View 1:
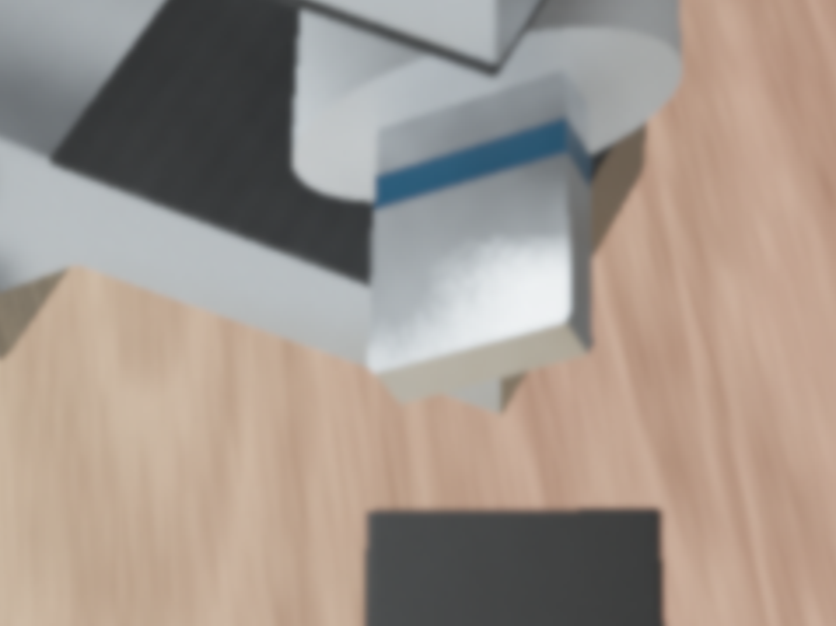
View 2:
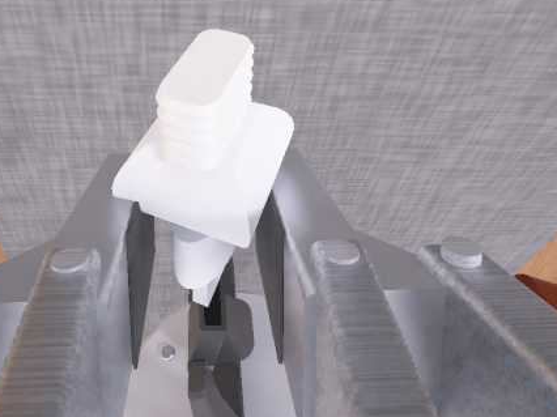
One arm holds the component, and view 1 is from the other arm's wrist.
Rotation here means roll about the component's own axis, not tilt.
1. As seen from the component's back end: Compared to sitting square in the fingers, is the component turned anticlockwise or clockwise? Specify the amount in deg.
Clockwise, 24°
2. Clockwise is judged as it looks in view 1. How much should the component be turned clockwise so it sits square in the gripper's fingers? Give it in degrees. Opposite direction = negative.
24
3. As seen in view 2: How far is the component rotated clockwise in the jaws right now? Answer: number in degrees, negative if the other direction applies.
24
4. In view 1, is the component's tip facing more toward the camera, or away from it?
Toward
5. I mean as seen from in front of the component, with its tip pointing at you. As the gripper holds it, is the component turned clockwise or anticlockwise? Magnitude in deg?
Anticlockwise, 24°
